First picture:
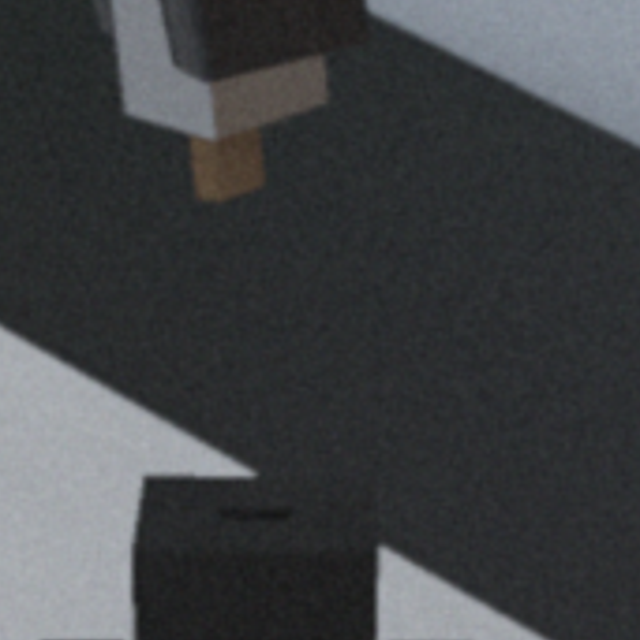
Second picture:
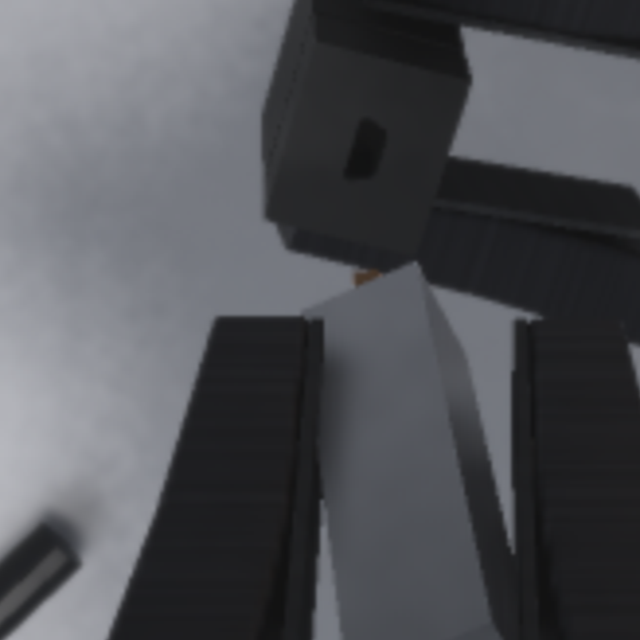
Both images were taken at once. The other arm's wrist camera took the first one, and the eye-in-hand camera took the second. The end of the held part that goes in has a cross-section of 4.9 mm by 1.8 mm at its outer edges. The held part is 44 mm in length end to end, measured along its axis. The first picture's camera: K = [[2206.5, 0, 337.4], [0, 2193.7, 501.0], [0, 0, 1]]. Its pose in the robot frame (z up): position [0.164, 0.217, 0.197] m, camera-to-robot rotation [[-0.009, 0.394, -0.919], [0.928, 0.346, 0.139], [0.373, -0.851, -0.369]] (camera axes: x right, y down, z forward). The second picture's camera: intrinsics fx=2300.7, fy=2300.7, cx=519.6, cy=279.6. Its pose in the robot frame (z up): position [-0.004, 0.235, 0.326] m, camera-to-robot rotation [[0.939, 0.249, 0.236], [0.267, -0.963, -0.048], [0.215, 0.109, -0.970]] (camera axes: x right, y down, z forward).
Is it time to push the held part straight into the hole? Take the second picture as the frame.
Not yet. Swing the held part's back end 2° left and 6° towards the camera, pivoting on its tip. Roll it 41° clockwise, as seen from its back end. Move the held part 1 mm towards the camera. Then slide it straight in.
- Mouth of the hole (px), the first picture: (256,512)
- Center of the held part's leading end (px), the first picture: (234,190)
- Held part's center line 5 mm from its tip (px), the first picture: (227,115)
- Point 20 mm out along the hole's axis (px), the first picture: (256,231)
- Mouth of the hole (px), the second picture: (366,151)
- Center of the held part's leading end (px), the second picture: (376,291)
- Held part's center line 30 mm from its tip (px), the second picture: (423,551)
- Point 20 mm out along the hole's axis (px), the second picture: (379,258)
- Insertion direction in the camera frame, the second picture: [-0.10, -0.45, 0.89]
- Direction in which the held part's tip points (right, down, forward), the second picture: [-0.15, -0.54, 0.83]
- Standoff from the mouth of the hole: 23 mm
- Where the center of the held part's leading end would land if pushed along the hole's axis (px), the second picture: (363,166)
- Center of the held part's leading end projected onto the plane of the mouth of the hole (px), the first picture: (236,512)
